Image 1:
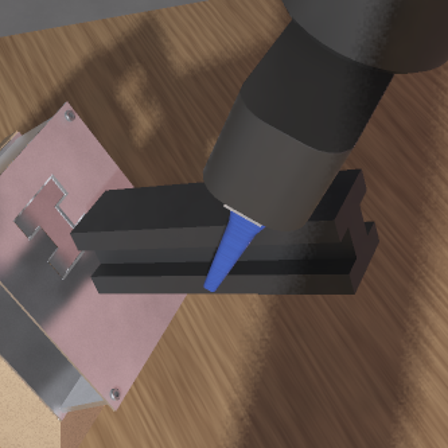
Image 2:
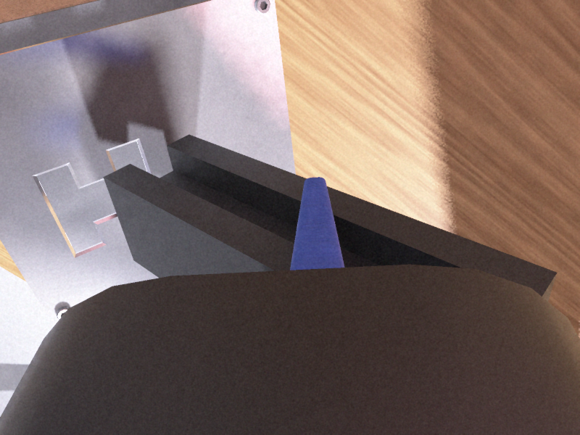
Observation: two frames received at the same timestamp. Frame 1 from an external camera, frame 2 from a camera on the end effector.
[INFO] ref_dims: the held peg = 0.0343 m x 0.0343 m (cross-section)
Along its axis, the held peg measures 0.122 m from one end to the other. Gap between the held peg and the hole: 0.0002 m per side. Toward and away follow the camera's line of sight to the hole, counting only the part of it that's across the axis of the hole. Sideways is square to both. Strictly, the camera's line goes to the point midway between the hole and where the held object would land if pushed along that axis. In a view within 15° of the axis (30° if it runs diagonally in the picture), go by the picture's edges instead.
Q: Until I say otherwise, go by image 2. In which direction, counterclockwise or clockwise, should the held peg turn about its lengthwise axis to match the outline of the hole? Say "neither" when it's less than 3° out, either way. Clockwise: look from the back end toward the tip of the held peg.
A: neither
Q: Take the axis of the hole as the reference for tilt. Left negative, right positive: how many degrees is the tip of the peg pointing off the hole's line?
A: -17°
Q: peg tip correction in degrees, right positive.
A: 17
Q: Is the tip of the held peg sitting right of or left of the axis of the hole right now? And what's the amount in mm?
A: Right, 16.6 mm
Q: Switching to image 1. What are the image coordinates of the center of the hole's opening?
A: (58, 226)
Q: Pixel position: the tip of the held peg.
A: (102, 241)
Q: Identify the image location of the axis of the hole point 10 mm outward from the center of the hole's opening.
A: (71, 220)
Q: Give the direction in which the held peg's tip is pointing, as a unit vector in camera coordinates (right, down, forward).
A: [-0.80, -0.03, 0.60]
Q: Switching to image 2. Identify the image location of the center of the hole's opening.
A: (106, 199)
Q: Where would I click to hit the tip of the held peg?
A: (161, 197)
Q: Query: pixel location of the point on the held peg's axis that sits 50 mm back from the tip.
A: (262, 250)
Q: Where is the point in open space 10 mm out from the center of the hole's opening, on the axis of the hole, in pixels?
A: (113, 212)
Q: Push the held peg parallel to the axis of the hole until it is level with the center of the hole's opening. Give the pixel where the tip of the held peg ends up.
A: (148, 179)
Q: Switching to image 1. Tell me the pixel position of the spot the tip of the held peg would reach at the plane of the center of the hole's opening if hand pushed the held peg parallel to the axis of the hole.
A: (81, 250)
